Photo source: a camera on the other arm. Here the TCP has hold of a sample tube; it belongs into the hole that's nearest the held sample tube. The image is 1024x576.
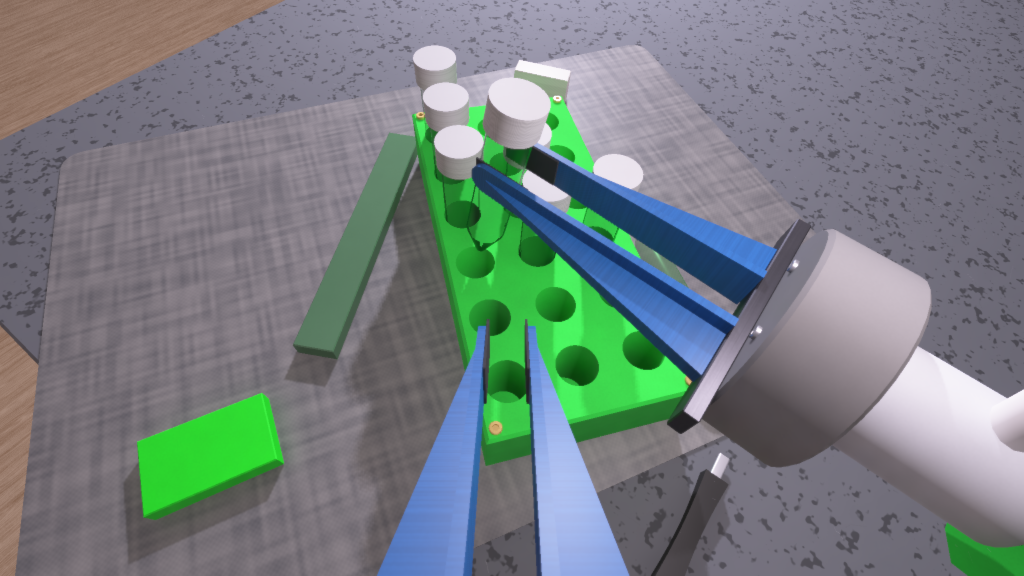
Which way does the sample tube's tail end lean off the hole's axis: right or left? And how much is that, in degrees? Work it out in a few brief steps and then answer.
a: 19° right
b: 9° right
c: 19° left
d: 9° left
Tip at x=480, y=247
50 mm back along its center line: x=497, y=183
If it were straight, that would be at x=480, y=180
The difference has a component of 17.1 px right
At about 2.21 px/mm, that's 17.1 / 2.21 = 7.7 mm
Its tail end leans asin(7.7 / 50) = 9° that way, so its tip points left
=> b
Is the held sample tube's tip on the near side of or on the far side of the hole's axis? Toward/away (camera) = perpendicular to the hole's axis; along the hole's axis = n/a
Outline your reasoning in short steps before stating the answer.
Tip at x=480, y=247, hole at x=475, y=262
Gap along the axis ≈ 5.4 mm
Pushed straight in, it lands at x=480, y=253
Its miss has a component of 8.6 px to the far side
Scale that way ≈ 1.48 px/mm
Offset = 8.6 / 1.48 = 5.8 mm
=> far side
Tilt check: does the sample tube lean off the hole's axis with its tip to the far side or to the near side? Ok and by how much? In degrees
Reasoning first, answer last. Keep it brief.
Tip at x=480, y=247
50 mm back along its center line: x=497, y=183
If it were straight, that would be at x=480, y=180
The difference has a component of 1.8 px to the near side
At about 1.6 px/mm, that's 1.8 / 1.6 = 1.1 mm
Its tail end leans asin(1.1 / 50) = 1° that way, so its tip points to the far side
=> 1° to the far side
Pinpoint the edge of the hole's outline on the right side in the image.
x=494, y=262
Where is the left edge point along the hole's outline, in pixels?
x=455, y=262
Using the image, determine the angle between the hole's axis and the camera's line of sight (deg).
35
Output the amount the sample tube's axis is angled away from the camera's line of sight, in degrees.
37
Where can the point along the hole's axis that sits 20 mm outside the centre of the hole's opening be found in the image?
x=474, y=239
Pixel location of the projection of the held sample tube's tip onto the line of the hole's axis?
x=475, y=256
